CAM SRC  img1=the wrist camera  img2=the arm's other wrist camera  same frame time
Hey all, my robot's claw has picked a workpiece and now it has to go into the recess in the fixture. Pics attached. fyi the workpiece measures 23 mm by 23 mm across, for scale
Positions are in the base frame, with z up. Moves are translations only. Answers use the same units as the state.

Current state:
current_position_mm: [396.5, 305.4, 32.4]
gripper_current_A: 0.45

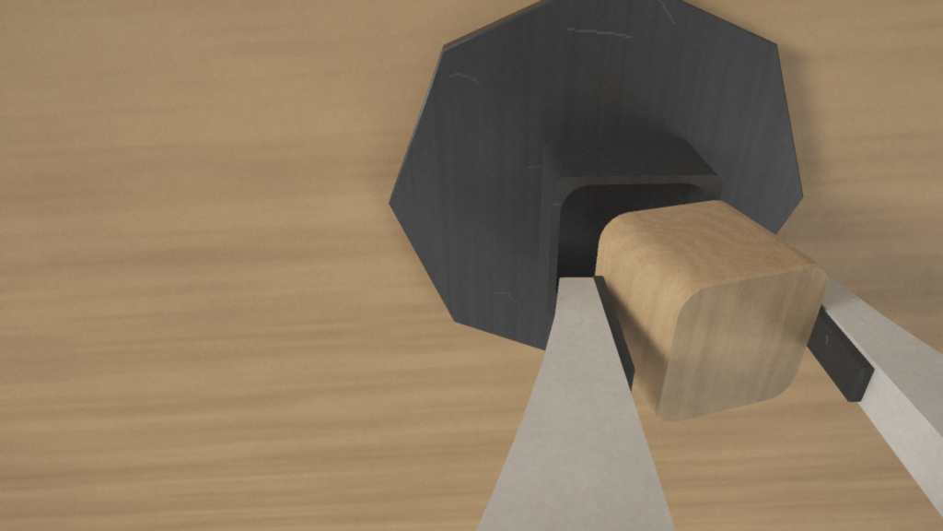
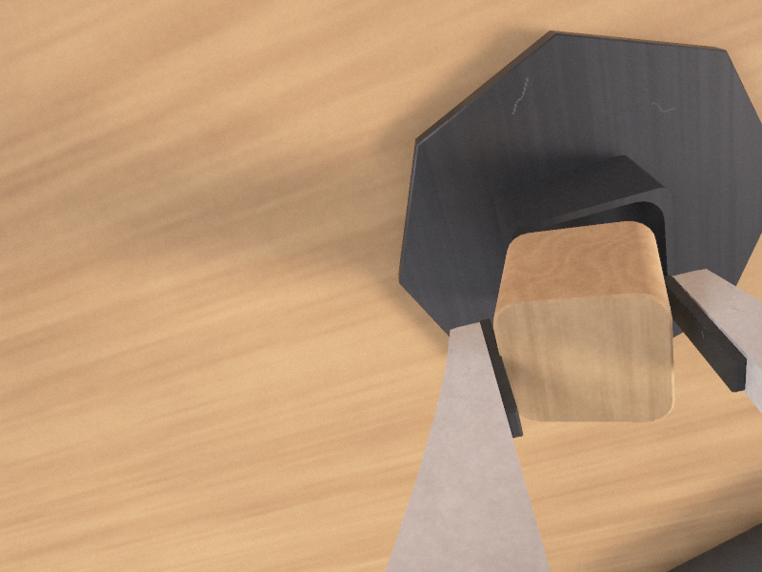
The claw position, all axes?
[396.5, 305.4, 32.4]
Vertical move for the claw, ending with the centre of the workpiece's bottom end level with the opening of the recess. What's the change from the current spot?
[0.0, 0.0, -4.4]
